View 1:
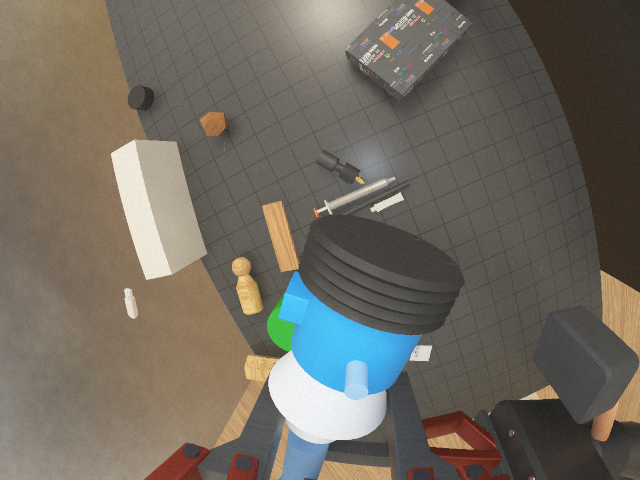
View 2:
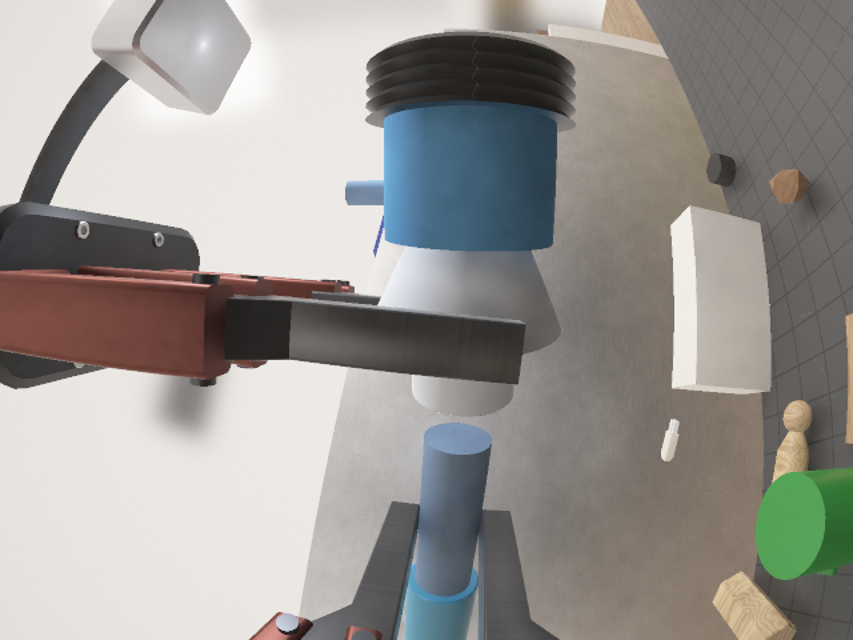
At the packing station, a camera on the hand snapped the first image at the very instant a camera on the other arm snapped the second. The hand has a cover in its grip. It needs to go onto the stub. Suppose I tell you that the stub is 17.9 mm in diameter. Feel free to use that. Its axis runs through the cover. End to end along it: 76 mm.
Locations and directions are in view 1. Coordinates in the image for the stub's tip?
(309, 436)

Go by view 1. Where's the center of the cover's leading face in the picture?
(315, 418)

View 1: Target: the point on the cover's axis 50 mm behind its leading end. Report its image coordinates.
(360, 321)

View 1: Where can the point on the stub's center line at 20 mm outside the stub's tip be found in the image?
(316, 407)

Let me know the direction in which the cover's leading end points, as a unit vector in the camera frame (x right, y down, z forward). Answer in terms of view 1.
[-0.27, 0.90, 0.33]

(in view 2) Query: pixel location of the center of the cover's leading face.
(462, 390)

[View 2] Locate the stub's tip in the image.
(458, 437)

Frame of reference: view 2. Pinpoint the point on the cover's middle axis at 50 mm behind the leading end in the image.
(469, 180)

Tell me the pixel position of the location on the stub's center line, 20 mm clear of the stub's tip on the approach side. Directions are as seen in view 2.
(464, 365)

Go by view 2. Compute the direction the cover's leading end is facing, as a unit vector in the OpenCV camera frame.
[-0.01, 0.95, 0.32]

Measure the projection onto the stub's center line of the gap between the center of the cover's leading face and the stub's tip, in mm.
14 mm

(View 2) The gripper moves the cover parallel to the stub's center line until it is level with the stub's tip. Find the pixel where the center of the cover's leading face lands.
(458, 439)

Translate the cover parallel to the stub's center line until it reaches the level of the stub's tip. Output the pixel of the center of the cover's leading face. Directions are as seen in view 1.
(311, 437)

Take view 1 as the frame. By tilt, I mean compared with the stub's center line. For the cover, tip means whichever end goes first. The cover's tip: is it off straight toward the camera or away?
Away, by 2°.

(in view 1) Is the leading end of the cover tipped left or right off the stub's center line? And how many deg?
left, 8°

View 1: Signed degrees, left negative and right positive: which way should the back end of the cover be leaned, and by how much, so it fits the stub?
-8°
